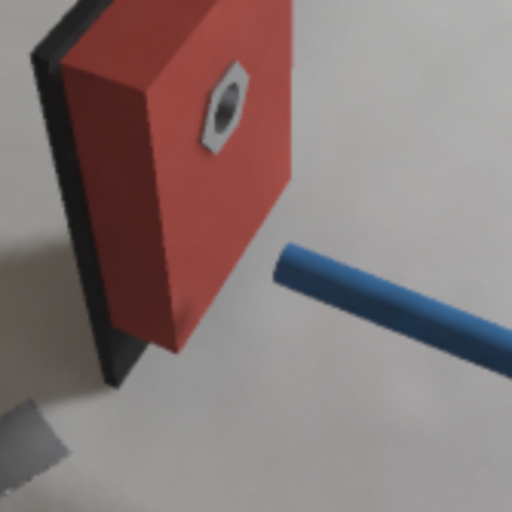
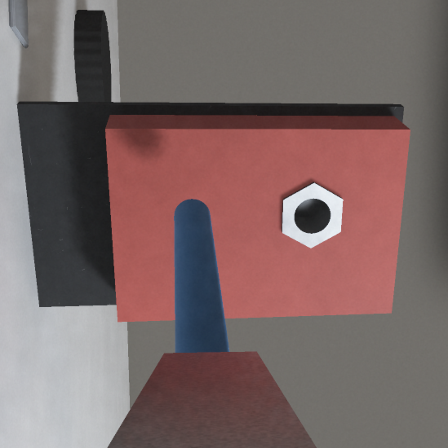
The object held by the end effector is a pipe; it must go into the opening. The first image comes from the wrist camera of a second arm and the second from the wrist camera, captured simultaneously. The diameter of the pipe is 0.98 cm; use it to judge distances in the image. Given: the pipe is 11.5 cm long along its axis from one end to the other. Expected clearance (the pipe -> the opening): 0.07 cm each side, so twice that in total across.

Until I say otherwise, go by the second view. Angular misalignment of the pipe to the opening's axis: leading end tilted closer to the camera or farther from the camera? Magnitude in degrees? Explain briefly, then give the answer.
If it were straight, the pipe would be seen about 20° from end-on
It's seen about 19° from end-on
Its tail end leans 20 - 19 = 1° closer to the camera, so its leading end points farther from the camera
Answer: 1 degree farther

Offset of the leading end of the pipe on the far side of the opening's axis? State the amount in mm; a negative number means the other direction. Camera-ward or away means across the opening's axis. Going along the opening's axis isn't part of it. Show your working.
The second view: leading end at (192, 216), opening at (312, 216)
The first view: leading end at (282, 262), opening at (226, 108)
Let g be the gap along the axis, d the offset away from the second view's camera, and s the offset to the right in the second view
s ≈ -32.8 mm
In the second view it looks -14.6 mm out along the axis: 0.38 g + 0.91 d + 0.18 s = -14.6
In the first view it looks 23.1 mm out along the axis: 0.94 g + 0.14 d - 0.31 s = 23.1
Solving: g = 16.2 mm, d = -16.3 mm
Answer: -16.3

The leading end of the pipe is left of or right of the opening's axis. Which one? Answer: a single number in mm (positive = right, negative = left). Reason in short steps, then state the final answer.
Leading end at (192, 216), opening at (312, 216)
Gap along the axis ≈ 16.0 mm
Pushed straight in, it lands at (190, 197)
Its miss has a component of 111.3 px left
Scale that way ≈ 3.39 px/mm
Offset = 111.3 / 3.39 = 32.8 mm
Answer: -32.8

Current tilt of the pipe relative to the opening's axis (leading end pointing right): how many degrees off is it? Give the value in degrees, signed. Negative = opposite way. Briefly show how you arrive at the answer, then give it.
Leading end at (192, 216)
50 mm back along its center line: (198, 294)
If it were straight, that would be at (198, 295)
The difference has a component of 0.6 px right
At about 4.75 px/mm, that's 0.6 / 4.75 = 0.1 mm
Its tail end leans asin(0.1 / 50) = 0° that way
Answer: 0
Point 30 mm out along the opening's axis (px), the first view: (362, 156)
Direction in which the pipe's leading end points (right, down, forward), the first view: [-0.86, -0.34, 0.39]
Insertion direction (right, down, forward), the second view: [-0.14, -0.41, 0.90]
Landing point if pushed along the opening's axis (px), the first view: (218, 237)

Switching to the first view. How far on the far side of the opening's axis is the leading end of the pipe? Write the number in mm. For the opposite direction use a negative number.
25.2
